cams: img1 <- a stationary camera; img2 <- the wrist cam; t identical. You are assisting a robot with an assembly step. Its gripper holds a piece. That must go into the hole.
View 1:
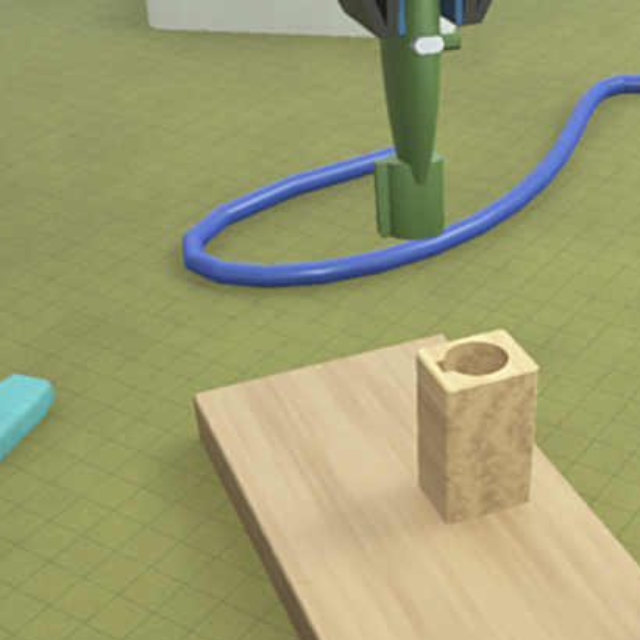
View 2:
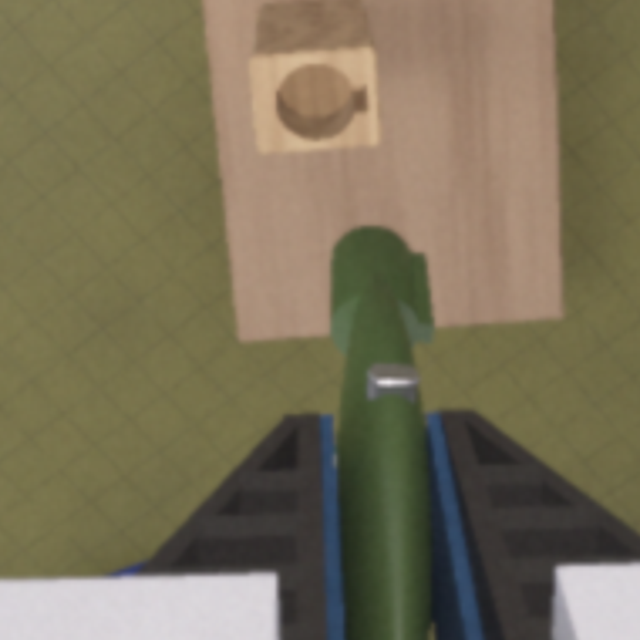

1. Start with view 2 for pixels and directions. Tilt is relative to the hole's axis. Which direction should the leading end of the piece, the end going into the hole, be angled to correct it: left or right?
left
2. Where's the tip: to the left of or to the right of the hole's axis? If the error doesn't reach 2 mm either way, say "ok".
right
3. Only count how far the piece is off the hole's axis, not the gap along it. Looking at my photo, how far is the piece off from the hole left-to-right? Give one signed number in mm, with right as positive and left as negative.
+5.0 mm
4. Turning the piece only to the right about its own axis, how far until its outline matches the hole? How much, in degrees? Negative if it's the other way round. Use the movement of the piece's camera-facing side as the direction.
-9
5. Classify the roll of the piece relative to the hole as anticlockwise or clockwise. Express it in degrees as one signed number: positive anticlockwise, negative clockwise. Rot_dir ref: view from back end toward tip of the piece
-9
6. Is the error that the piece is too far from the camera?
Yes
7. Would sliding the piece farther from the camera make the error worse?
Yes
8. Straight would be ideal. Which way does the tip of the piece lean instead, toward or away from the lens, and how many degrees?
Toward the lens, 10°
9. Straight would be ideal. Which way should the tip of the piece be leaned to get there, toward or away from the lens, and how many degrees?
Away from the lens, 10°
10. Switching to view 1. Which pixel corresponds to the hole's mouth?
[476, 358]
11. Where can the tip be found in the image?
[416, 232]
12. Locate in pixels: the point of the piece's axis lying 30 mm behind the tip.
[409, 32]
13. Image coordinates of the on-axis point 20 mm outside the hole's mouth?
[479, 247]
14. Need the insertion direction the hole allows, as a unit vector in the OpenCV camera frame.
[0.04, 0.75, 0.67]
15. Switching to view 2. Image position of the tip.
[371, 256]
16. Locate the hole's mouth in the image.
[316, 102]
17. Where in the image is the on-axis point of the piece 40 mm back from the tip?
[385, 590]
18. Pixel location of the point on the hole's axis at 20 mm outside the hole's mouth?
[318, 164]
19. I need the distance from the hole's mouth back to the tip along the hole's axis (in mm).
17.9 mm
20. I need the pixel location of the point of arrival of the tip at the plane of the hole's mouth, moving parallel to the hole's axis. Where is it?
[362, 190]
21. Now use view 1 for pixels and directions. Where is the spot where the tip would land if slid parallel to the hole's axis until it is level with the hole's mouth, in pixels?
[417, 328]
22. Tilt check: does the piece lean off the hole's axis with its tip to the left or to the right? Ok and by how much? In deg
right, 1 deg
